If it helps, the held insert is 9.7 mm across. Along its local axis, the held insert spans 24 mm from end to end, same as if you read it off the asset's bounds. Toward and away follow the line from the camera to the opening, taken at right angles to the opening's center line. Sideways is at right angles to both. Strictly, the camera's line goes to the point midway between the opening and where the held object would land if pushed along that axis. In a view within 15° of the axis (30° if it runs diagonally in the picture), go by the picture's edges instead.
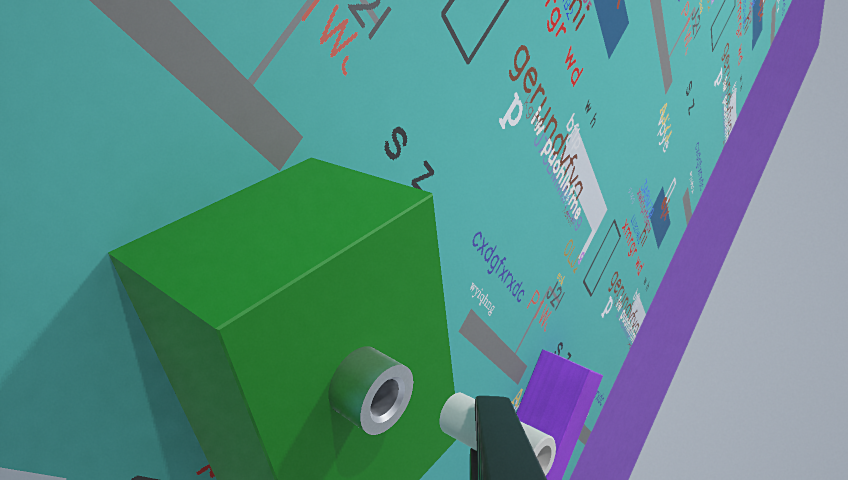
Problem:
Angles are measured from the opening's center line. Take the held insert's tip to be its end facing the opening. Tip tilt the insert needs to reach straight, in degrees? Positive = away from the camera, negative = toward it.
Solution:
-8°
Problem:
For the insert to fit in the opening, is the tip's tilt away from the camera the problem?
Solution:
Yes
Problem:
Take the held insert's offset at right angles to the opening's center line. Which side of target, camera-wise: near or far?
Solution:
Near.
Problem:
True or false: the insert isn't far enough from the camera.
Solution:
True
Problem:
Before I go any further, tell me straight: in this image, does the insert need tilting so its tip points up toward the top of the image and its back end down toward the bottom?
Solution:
Yes
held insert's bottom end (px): (454, 412)
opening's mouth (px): (388, 399)
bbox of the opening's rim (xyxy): [373, 381, 401, 418]
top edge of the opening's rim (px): (398, 382)
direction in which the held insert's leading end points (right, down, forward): [-0.70, -0.17, 0.69]
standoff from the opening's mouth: 20.8 mm
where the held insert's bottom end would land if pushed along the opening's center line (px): (389, 375)
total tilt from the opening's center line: 8°
